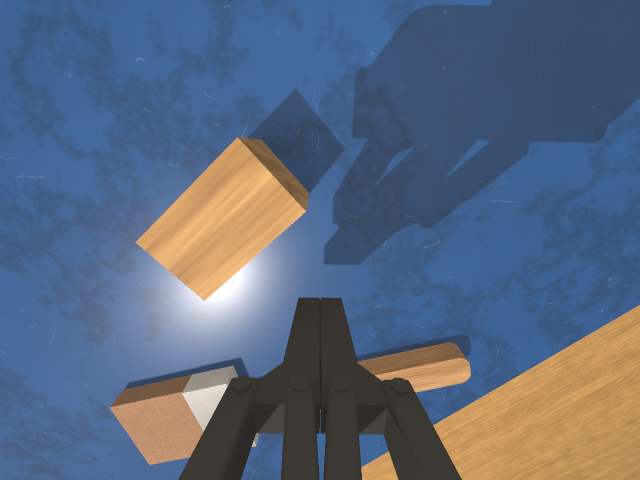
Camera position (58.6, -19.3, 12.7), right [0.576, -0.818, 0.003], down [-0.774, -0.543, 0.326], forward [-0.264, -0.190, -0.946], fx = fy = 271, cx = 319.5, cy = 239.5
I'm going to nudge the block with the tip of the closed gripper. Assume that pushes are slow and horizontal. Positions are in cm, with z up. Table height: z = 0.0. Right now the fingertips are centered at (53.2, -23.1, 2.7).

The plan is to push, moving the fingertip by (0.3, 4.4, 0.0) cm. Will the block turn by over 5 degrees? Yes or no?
Yes
